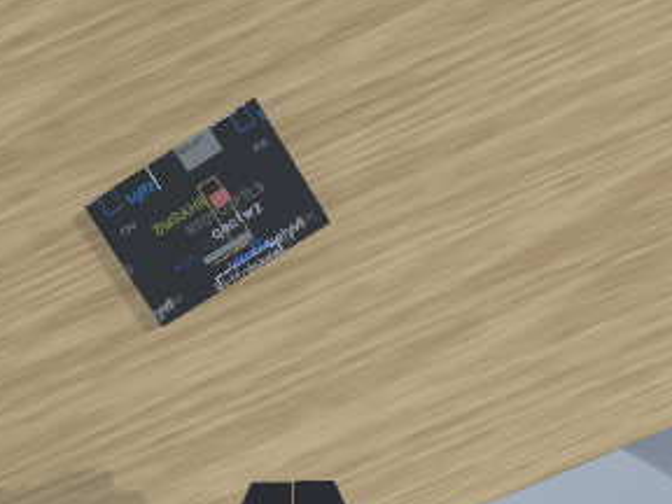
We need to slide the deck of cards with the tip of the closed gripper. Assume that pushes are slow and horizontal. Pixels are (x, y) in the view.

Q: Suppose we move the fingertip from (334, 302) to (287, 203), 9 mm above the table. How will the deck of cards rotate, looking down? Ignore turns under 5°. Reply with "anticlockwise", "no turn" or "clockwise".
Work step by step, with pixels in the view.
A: In the view, it goes mostly up.
The center of mass is at (210, 215).
The push's line passes right of the center of mass.
Pushing up, right of the center of mass, turns it counterclockwise.
Answer: anticlockwise
